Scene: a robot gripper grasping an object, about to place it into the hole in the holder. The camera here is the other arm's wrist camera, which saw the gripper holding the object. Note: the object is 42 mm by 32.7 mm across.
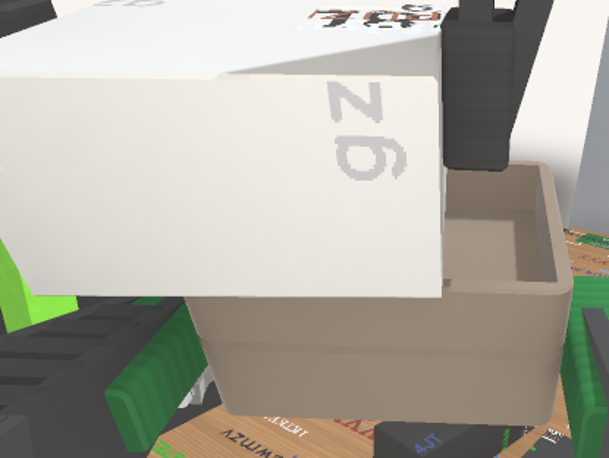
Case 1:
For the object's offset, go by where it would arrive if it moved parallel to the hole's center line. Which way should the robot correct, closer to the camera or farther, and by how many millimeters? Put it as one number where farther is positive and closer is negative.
+7.1 mm

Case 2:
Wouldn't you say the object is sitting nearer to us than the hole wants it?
Yes

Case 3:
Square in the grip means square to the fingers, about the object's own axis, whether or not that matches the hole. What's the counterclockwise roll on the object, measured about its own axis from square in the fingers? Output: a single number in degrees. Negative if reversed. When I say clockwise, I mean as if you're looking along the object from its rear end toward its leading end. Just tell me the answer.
5

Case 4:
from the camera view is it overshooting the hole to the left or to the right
to the left

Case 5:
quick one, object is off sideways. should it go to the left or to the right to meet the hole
to the right

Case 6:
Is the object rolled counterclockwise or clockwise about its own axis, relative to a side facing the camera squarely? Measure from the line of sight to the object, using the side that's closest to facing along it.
clockwise

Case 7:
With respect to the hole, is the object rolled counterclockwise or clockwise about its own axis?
counterclockwise

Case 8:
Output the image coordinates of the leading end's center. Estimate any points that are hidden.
(278, 223)

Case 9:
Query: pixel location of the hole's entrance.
(393, 209)

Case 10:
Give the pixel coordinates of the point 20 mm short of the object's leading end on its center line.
(241, 51)

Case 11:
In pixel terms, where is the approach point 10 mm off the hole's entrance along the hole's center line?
(388, 141)

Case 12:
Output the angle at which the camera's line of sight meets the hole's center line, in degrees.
63 degrees

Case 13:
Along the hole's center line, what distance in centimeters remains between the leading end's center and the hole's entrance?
0.32 cm

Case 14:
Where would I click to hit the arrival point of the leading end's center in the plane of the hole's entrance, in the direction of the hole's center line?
(283, 245)

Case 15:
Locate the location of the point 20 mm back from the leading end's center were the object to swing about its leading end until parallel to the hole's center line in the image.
(241, 51)
